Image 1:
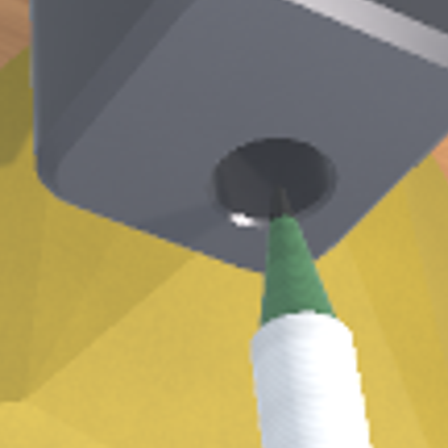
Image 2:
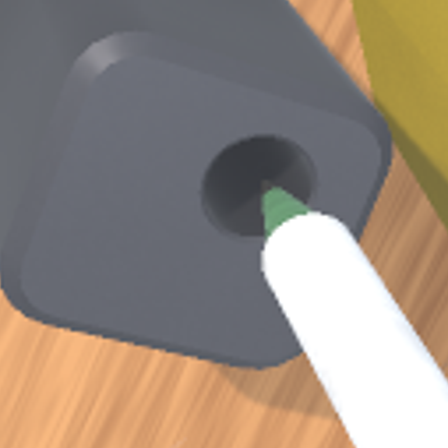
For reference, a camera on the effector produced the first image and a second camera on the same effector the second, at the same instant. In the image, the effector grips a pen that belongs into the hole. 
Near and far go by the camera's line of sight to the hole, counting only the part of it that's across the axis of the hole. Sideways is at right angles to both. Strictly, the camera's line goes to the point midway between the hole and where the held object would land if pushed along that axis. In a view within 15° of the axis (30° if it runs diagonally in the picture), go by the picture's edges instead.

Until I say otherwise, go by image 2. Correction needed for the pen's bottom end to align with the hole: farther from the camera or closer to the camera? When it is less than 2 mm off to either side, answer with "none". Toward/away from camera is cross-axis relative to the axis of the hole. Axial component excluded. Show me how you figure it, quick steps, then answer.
Image 2: leading end at [265, 183], hole at [260, 189]
Image 1: leading end at [278, 189], hole at [271, 183]
Let g be the gap along the axis, d the offset away from image 2's camera, and s the offset to the right in image 2
s ≈ 0.8 mm
In image 2 it looks -0.3 mm out along the axis: 0.44 g + 0.9 d = -0.3
In image 1 it looks 0.6 mm out along the axis: 0.74 g + 0.1 d + 0.66 s = 0.6
Solving: g = 0.2 mm, d = -0.4 mm
Answer: none
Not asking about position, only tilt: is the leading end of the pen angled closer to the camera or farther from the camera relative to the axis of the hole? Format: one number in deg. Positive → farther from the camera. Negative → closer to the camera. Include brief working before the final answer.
Leading end at [265, 183]
50 mm back along its center line: [408, 424]
If it were straight, that would be at [408, 424]
The difference has a component of 0.0 px farther from the camera
At about 10.43 px/mm, that's 0.0 / 10.43 = 0.0 mm
Its back end leans asin(0.0 / 50) = 0° that way
Answer: 0
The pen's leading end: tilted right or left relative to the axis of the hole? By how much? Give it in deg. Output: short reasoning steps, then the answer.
Leading end at [265, 183]
50 mm back along its center line: [408, 424]
If it were straight, that would be at [408, 424]
The difference has a component of 0.0 px right
At about 12.94 px/mm, that's 0.0 / 12.94 = 0.0 mm
Its back end leans asin(0.0 / 50) = 0° that way
Answer: 0°
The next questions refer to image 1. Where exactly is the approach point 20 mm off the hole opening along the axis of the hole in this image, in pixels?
[296, 354]
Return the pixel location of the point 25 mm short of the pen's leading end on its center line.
[310, 408]
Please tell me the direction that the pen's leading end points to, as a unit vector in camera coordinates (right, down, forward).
[0.01, -0.70, 0.71]
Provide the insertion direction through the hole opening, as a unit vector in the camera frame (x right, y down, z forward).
[0.01, -0.70, 0.71]
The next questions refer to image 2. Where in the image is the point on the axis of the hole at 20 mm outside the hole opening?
[307, 271]
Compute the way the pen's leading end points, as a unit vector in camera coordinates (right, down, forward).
[-0.40, -0.39, 0.83]
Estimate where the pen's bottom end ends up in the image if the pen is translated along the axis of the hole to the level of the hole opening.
[265, 182]
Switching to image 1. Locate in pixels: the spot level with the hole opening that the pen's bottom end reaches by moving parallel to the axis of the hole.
[277, 188]
